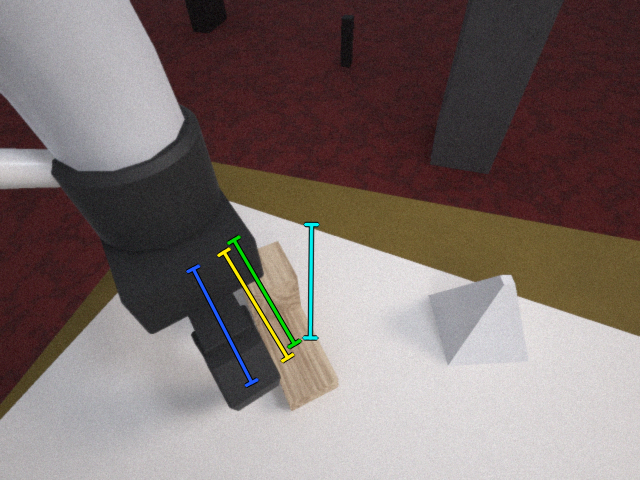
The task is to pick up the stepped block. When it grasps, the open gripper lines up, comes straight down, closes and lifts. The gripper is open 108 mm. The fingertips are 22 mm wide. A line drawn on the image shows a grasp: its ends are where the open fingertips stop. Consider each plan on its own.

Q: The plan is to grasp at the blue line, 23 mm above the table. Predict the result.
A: The fingers miss it, and close on air.

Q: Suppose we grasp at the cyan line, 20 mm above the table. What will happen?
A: A finger catches its edge, and pushes it aside.
